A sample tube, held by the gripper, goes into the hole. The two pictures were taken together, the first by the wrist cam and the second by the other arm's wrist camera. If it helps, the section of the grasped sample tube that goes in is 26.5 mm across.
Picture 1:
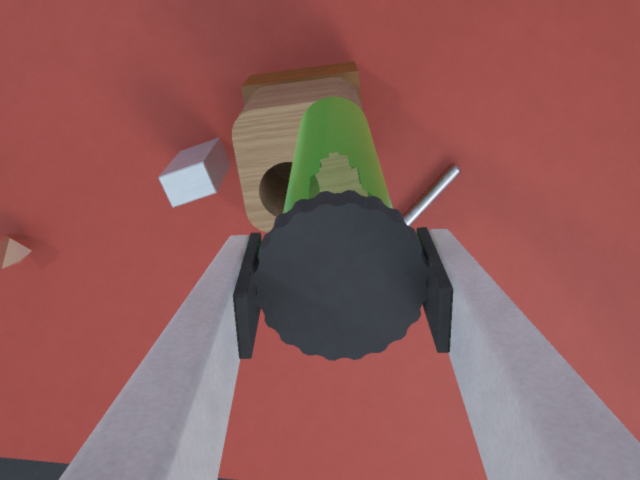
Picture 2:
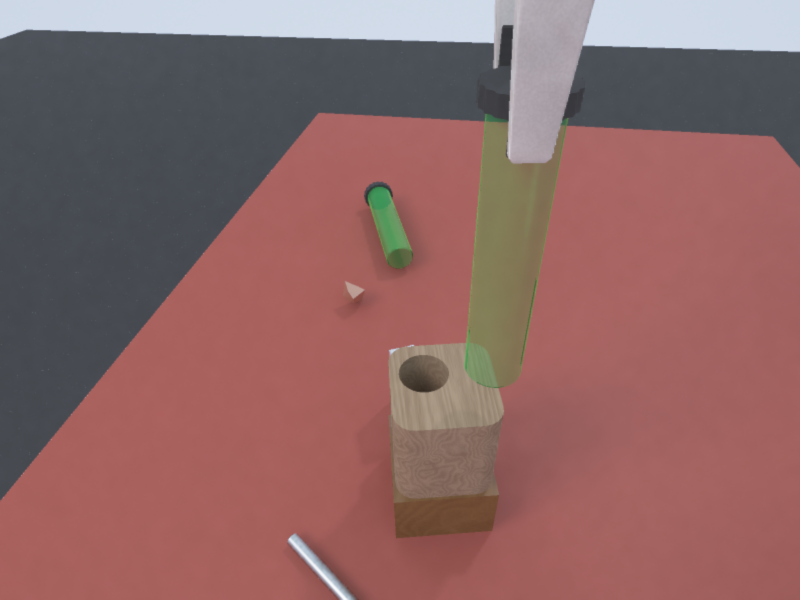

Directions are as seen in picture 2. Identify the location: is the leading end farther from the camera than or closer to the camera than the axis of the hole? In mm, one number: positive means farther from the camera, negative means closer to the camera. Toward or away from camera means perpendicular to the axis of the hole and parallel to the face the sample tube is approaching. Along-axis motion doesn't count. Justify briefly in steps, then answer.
Picture 2: leading end at [492, 367], hole at [423, 373]
Picture 1: leading end at [333, 131], hole at [289, 191]
Let g be the gap along the axis, d the offset away from picture 2's camera, and s the offset to the right in picture 2
s ≈ 34.1 mm
In picture 2 it looks 3.1 mm out along the axis: 0.67 g + 0.74 d - 0.07 s = 3.1
In picture 1 it looks 13.0 mm across the axis (right is positive): -0.99 d - 0.11 s = 13.0
Solving: g = 26.9 mm, d = -16.9 mm
Final answer: -16.9
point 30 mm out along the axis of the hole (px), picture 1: [285, 214]
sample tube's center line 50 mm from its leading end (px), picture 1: [335, 166]
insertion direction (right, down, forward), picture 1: [-0.01, -0.39, 0.92]
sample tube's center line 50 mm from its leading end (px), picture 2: [503, 284]
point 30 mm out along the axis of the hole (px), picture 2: [424, 332]
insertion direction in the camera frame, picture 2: [0.02, 0.76, 0.64]
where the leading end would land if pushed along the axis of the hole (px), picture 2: [487, 403]
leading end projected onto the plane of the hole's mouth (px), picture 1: [332, 117]
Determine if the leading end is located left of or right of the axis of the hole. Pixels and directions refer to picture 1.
right
